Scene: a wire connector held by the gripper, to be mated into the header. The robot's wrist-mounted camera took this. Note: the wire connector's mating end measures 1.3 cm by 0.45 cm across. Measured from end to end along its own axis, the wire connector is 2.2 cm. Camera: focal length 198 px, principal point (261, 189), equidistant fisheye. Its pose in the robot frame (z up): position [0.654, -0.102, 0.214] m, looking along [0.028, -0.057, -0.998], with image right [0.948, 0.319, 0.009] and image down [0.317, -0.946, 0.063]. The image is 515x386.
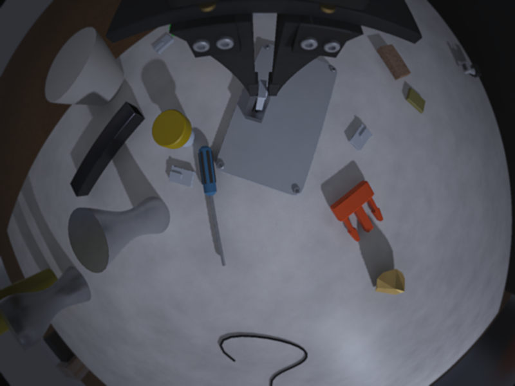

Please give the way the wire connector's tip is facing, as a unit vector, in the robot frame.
[-0.07, -0.11, -0.99]
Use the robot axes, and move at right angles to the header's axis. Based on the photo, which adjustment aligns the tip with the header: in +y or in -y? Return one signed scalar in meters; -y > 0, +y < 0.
+0.0006
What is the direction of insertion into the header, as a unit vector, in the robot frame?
[0.00, 0.00, -1.00]
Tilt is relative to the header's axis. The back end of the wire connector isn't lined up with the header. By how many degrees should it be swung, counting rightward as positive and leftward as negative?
-5.8°
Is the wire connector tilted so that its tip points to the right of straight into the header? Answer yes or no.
no
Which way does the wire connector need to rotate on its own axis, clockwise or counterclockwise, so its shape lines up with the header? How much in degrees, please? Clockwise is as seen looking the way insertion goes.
Clockwise, 15.0°
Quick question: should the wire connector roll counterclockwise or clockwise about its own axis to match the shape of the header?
Clockwise
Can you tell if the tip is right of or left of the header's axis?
Right
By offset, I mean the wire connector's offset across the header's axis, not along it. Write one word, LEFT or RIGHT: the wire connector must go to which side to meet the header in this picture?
LEFT
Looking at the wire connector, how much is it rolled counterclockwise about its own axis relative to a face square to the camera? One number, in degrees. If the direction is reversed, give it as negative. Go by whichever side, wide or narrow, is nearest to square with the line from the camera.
+7.3
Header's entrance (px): (257, 104)
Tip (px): (259, 102)
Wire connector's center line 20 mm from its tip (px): (262, 89)
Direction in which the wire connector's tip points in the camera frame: [-0.11, 0.02, 0.99]
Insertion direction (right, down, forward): [-0.01, -0.06, 1.00]
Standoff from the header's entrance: 0.0042 m
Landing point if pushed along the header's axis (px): (259, 104)
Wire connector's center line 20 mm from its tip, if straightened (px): (259, 91)
